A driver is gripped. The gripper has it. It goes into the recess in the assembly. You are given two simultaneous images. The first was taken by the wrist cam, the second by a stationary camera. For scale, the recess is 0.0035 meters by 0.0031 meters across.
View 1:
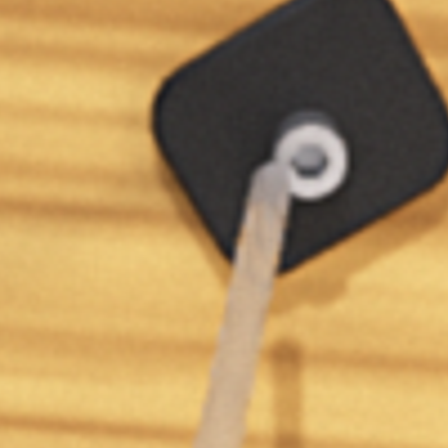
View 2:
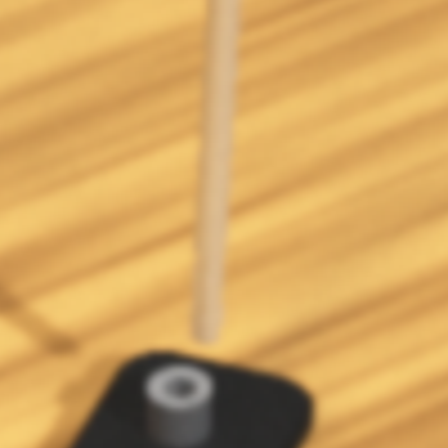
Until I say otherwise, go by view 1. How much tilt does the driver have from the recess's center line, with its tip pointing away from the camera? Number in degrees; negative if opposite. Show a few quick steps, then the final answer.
Tip at [273, 179]
50 mm back along its center line: [221, 430]
If it were straight, that would be at [295, 389]
The difference has a component of 32.5 px farther from the camera
At about 14.19 px/mm, that's 32.5 / 14.19 = 2.3 mm
Its back end leans asin(2.3 / 50) = 3° that way, so its tip points closer to the camera
Final answer: -3

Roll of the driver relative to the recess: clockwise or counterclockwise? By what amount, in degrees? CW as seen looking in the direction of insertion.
Unclear from this view: probably between 39° clockwise and 10° clockwise. A closer look or another angle would help.

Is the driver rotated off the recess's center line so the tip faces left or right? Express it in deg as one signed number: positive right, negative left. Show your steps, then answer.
Tip at [273, 179]
50 mm back along its center line: [221, 430]
If it were straight, that would be at [295, 389]
The difference has a component of 79.2 px left
At about 14.89 px/mm, that's 79.2 / 14.89 = 5.3 mm
Its back end leans asin(5.3 / 50) = 6° that way, so its tip points right
Final answer: +6

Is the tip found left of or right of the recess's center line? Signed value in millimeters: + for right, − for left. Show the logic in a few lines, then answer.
Tip at [273, 179], recess at [310, 161]
Gap along the axis ≈ 4.2 mm
Pushed straight in, it lands at [271, 165]
Its miss has a component of 38.6 px left
Scale that way ≈ 11.69 px/mm
Offset = 38.6 / 11.69 = 3.3 mm
Final answer: -3.3
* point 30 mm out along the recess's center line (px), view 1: [327, 270]
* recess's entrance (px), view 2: [180, 387]
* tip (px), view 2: [204, 337]
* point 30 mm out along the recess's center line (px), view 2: [182, 134]
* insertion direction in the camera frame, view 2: [-0.05, 0.86, 0.51]
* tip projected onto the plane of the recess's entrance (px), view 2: [204, 371]

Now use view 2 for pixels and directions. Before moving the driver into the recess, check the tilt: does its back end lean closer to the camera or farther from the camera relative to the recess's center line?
farther

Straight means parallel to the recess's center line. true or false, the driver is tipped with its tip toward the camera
true
